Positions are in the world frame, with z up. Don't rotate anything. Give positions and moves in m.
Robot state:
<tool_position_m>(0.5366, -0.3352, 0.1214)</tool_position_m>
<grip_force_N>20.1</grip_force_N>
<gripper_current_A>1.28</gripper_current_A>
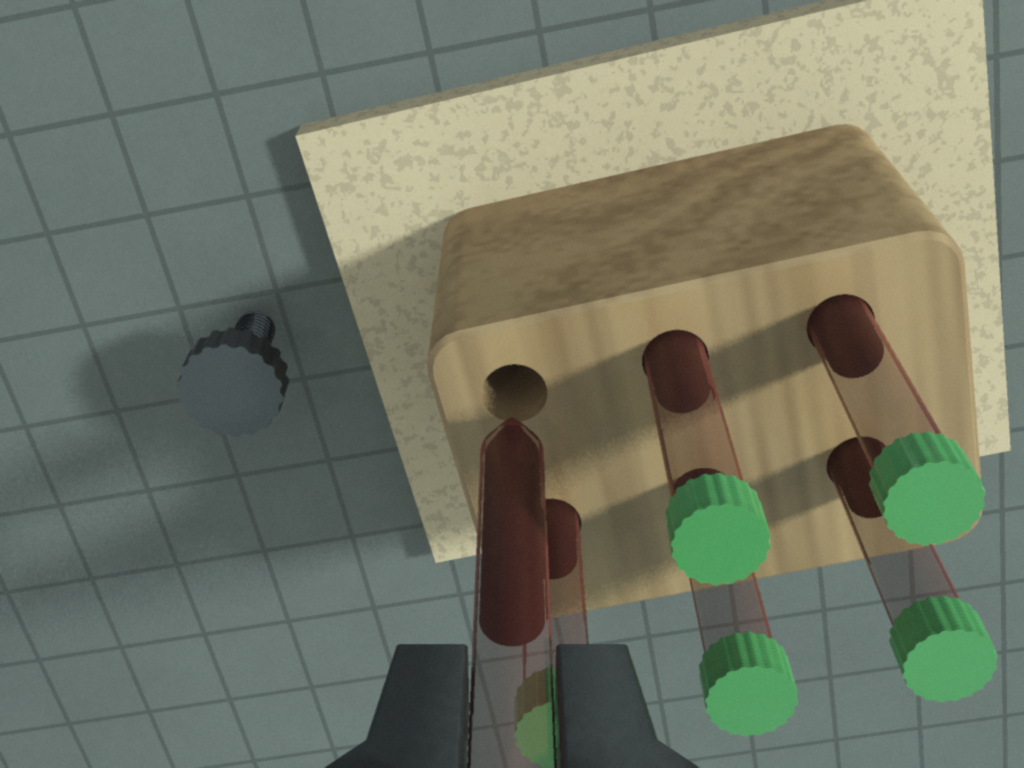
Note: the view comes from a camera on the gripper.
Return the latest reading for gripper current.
1.28 A
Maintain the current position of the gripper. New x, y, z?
(0.5366, -0.3352, 0.1214)
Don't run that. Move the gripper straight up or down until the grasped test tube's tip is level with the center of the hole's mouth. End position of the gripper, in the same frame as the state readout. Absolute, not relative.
(0.5366, -0.3352, 0.1200)
